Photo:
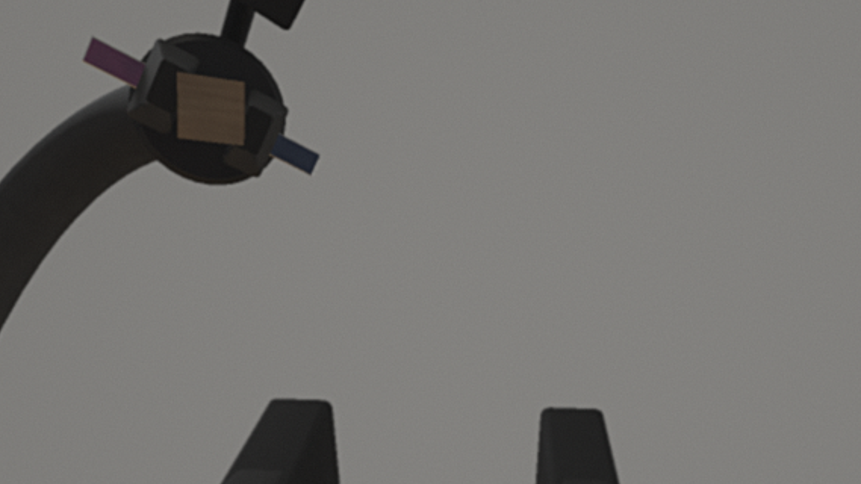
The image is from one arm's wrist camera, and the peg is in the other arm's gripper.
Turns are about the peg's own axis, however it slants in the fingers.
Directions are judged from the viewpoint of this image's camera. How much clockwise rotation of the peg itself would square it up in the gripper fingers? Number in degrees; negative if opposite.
+21

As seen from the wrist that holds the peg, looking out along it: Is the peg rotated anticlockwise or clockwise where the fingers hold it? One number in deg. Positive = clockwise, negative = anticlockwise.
+21

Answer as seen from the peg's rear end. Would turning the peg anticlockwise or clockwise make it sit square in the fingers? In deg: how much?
anticlockwise, 21°
